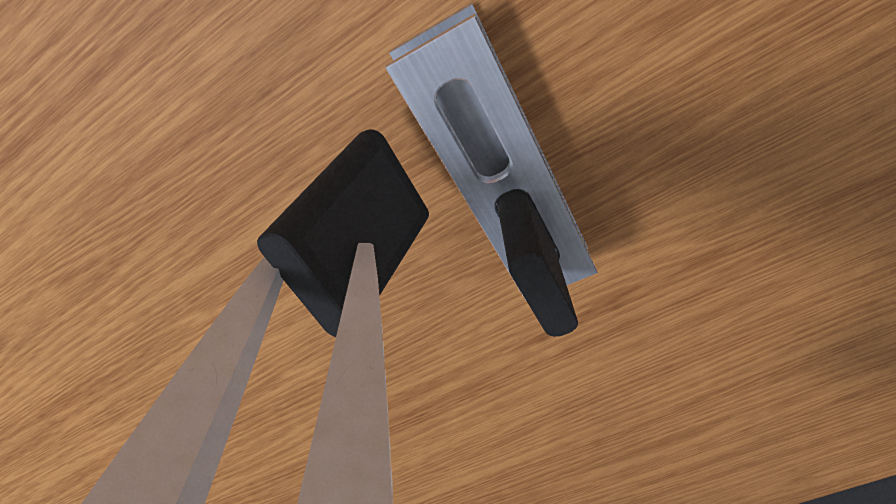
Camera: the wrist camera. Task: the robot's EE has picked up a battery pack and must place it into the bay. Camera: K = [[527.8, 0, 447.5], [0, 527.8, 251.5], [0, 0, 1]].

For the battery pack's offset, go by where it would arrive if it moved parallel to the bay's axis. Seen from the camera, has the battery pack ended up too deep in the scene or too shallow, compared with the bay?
Too deep
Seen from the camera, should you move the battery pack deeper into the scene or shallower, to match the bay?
Shallower
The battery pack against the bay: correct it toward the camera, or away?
toward the camera
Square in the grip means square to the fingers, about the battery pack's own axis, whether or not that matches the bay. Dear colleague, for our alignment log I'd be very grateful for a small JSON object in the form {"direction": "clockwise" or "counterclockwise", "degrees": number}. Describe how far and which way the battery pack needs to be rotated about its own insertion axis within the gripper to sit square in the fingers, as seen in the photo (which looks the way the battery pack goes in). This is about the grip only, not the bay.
{"direction": "clockwise", "degrees": 30}
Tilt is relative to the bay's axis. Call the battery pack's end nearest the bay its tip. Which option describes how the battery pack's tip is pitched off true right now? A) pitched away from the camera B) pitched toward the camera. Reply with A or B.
B
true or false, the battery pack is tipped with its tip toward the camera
true
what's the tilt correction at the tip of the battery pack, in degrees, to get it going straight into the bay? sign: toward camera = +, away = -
-7°
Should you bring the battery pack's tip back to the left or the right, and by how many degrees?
The left, 21°
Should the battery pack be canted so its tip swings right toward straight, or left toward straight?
Left
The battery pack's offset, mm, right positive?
-28.5 mm
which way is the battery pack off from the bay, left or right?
left
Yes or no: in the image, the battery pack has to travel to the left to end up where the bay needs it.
No
